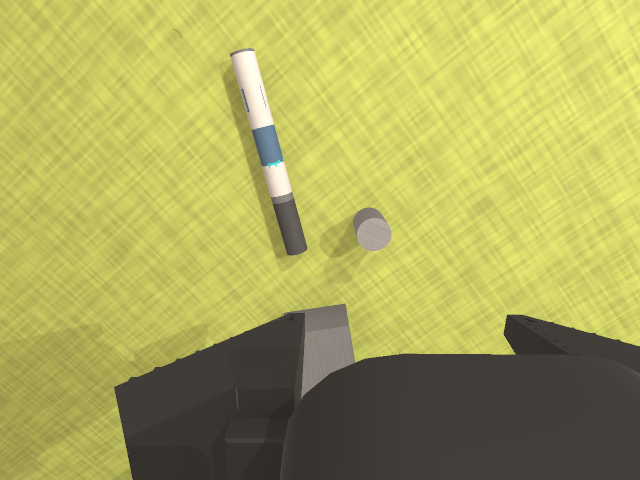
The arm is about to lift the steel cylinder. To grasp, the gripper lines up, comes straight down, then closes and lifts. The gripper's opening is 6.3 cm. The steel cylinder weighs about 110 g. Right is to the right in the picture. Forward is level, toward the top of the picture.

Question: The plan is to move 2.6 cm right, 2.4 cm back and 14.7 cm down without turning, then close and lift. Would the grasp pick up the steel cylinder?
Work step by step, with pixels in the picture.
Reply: Open fingertips: (351, 246) and (438, 246)
Their height above the table: 2.0 cm
Way in: clear.
The fingers overlap it by 1.1 cm from their tips.
They only catch its edge, so the first finger pushes it aside.
Answer: No.

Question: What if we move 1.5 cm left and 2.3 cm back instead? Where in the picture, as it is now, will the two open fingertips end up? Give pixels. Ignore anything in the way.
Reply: (262, 384) and (450, 385)

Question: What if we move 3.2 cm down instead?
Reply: (308, 281) and (466, 282)

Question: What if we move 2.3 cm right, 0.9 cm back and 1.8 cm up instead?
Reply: (386, 384) and (614, 386)

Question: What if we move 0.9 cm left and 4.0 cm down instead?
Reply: (286, 273) and (437, 274)

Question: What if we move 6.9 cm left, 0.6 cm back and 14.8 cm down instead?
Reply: (216, 222) and (306, 222)

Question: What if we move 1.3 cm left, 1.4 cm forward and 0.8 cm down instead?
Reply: (265, 272) and (459, 273)

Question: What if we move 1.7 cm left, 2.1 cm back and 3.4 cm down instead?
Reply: (268, 325) and (418, 325)
